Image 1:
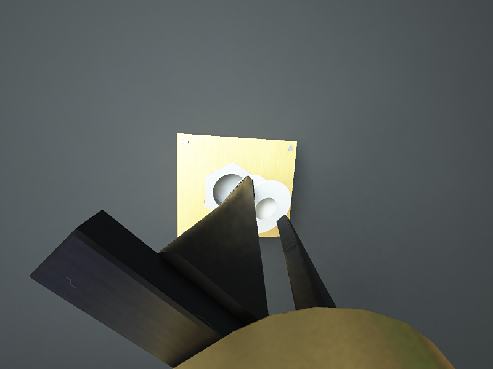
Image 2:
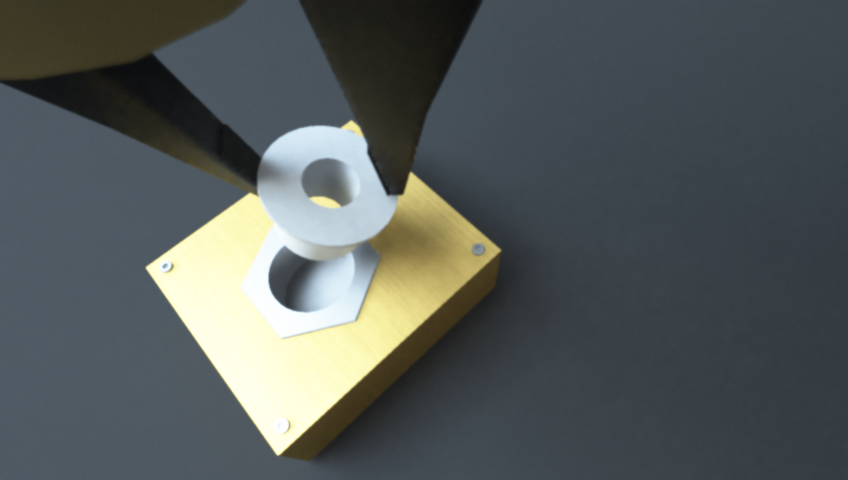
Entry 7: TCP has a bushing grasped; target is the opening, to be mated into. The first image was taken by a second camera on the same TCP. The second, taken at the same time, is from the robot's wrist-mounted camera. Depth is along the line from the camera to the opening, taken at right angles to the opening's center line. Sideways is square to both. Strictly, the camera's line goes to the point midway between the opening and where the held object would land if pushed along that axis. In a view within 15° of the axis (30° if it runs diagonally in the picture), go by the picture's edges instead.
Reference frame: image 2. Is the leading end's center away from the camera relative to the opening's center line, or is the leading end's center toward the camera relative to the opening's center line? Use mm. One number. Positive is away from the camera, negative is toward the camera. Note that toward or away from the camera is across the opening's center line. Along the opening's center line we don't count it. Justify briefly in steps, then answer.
Image 2: leading end at (320, 219), opening at (311, 270)
Image 1: leading end at (250, 192), opening at (231, 192)
Let g be the gap along the axis, d the offset away from image 2's camera, and s the offset to the right in image 2
s ≈ 11.1 mm
In image 2 it looks 12.1 mm out along the axis: 0.48 g + 0.87 d - 0.06 s = 12.1
In image 1 it looks 7.0 mm out along the axis: 0.25 g - 0.73 d + 0.63 s = 7.0
Solving: g = 16.4 mm, d = 5.6 mm
Answer: 5.6

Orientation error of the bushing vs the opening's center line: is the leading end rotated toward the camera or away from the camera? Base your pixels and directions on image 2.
Away
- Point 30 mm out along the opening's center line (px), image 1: (236, 202)
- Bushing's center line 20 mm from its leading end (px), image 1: (264, 207)
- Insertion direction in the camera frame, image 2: [0.06, 0.47, 0.88]
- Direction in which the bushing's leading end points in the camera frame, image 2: [-0.31, 0.44, 0.84]
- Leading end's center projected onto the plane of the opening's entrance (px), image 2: (332, 242)
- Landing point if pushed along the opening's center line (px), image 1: (246, 188)

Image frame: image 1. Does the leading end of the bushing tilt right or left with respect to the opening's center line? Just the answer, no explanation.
Left

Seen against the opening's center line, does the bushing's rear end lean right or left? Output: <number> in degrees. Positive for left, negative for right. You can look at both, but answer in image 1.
-14

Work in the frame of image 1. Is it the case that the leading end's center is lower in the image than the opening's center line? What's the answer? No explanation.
No

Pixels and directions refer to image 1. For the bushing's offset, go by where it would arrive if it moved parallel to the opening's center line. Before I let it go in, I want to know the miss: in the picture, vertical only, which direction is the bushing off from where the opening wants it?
Up
